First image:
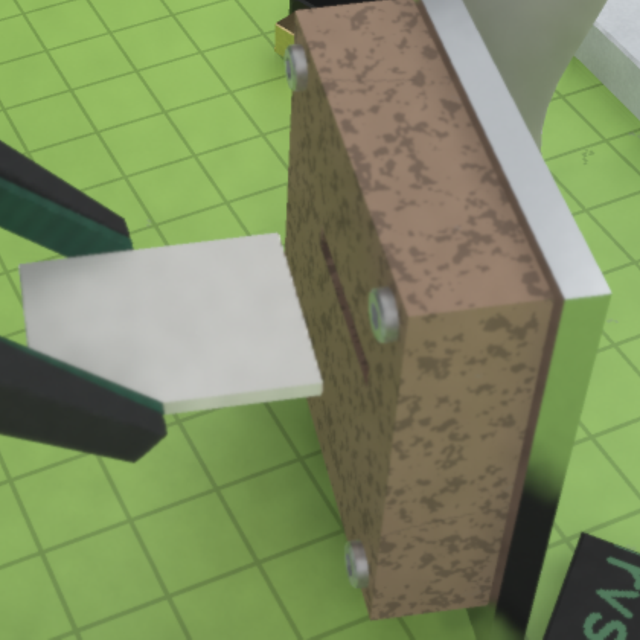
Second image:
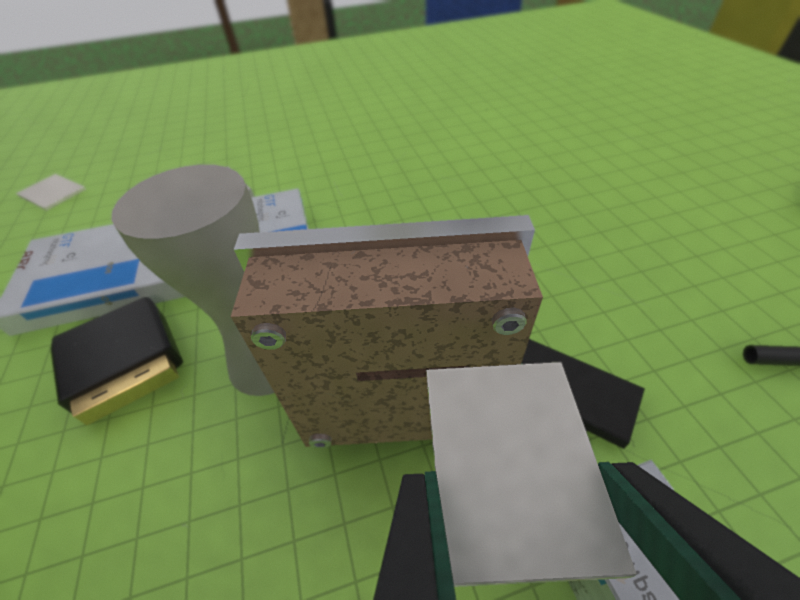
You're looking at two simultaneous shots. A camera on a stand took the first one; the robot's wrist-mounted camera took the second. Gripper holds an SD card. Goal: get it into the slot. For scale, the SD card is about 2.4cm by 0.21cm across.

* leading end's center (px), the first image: [299, 309]
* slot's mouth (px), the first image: [343, 302]
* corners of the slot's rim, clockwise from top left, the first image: [321, 225], [369, 367], [367, 387], [320, 244]
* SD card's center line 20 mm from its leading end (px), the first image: [129, 330]
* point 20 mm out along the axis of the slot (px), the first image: [191, 321]
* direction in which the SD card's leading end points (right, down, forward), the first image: [0.99, -0.12, 0.04]
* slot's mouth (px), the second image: [413, 373]
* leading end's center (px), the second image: [492, 368]
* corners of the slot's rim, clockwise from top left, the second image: [355, 372], [470, 365], [469, 374], [357, 381]
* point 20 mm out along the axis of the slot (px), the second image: [419, 462]
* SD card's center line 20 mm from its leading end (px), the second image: [518, 484]
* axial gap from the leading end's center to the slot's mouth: 9.5 mm
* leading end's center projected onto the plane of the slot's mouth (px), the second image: [483, 327]
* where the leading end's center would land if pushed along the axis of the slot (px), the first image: [379, 300]
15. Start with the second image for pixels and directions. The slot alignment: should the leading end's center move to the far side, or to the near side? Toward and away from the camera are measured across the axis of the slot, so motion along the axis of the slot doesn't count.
far side
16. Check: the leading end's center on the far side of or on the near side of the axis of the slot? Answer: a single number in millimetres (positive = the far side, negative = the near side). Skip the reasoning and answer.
-13.6
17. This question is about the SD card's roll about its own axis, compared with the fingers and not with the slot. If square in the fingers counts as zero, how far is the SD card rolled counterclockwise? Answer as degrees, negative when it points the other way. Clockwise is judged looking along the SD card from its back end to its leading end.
0
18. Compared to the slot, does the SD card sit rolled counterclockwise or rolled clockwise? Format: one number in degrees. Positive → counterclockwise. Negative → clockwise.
0
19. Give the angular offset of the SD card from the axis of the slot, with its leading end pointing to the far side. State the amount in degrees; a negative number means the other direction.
0
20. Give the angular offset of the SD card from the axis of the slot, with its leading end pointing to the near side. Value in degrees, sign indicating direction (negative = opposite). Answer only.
0
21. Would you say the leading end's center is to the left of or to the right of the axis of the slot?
right
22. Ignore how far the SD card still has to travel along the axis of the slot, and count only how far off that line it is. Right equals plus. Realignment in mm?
-15.9 mm
